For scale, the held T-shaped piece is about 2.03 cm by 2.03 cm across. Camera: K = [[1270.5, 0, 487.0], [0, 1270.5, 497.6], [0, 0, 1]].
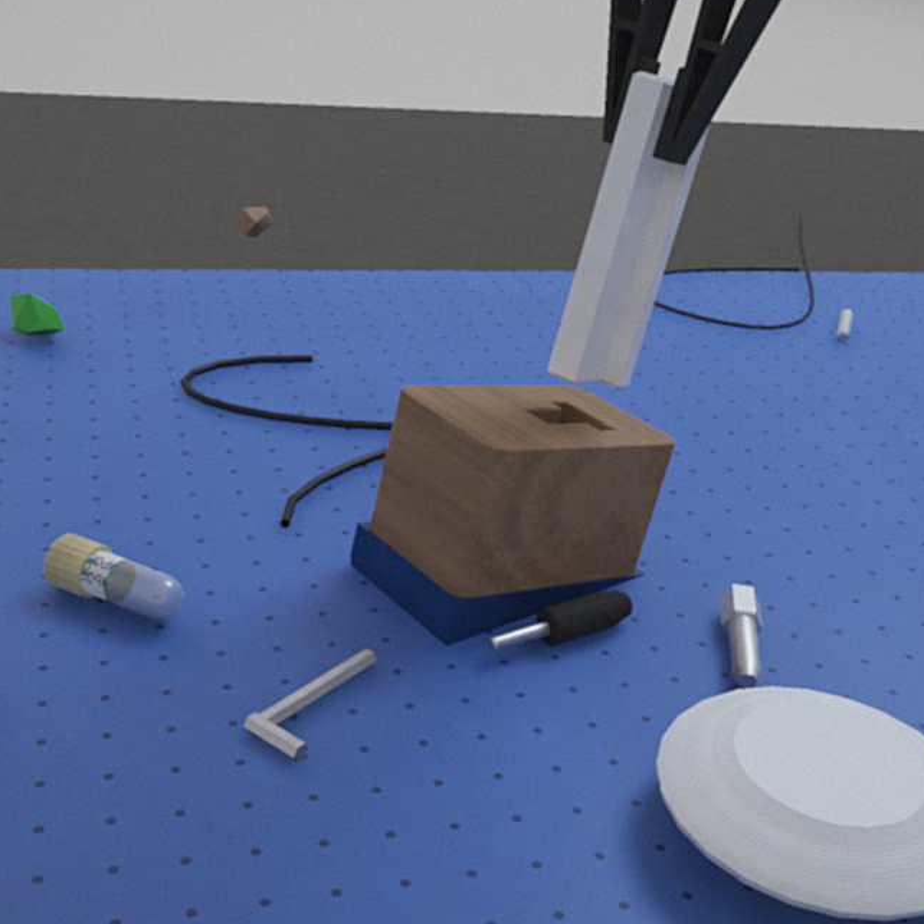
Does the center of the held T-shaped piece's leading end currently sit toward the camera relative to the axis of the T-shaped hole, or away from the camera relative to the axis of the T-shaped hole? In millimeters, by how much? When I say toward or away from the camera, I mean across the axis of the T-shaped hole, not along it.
Toward, 0.4 mm
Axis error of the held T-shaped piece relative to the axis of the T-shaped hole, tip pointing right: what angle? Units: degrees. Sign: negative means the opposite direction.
-1
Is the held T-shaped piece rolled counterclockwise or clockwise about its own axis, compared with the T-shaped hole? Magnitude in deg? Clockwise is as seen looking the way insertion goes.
Counterclockwise, 14°
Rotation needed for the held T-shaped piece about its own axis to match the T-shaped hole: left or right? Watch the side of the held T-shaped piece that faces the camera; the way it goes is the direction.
Left
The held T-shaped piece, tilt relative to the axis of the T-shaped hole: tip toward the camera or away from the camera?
Toward
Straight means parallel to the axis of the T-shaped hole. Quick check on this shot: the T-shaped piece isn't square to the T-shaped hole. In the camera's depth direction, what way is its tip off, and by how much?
Toward the camera, 2°
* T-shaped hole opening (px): (564,415)
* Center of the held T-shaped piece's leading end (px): (578,378)
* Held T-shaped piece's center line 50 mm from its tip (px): (632,200)
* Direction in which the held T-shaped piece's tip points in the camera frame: [-0.26, 0.91, 0.32]
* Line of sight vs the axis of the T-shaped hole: 74°
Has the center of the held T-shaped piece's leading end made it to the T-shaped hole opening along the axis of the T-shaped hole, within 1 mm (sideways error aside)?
No
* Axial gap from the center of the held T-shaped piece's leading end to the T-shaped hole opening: 11.7 mm
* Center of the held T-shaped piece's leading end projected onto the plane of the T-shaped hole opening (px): (567,417)
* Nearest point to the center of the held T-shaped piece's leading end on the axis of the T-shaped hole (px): (575,376)
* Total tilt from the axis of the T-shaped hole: 2°
